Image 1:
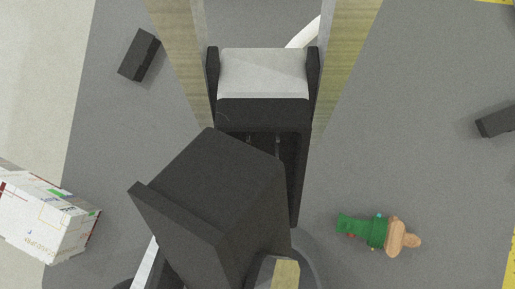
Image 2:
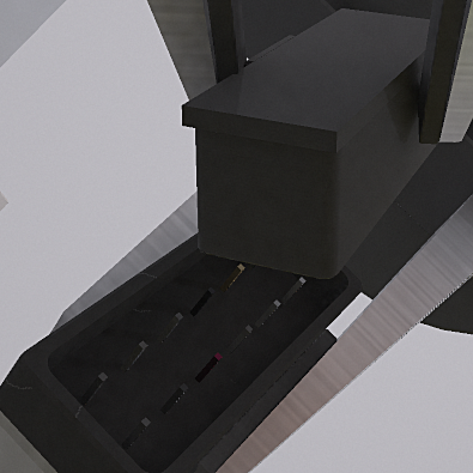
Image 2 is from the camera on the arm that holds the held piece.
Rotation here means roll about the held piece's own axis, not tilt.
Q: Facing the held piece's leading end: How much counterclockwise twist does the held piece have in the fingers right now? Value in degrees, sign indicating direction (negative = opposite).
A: 21
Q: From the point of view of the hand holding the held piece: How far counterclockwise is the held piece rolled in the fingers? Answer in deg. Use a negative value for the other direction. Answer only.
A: -21
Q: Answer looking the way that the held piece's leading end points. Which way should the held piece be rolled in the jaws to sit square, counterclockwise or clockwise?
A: counterclockwise
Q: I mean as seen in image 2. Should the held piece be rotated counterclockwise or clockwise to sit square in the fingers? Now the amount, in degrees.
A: 21 degrees counterclockwise
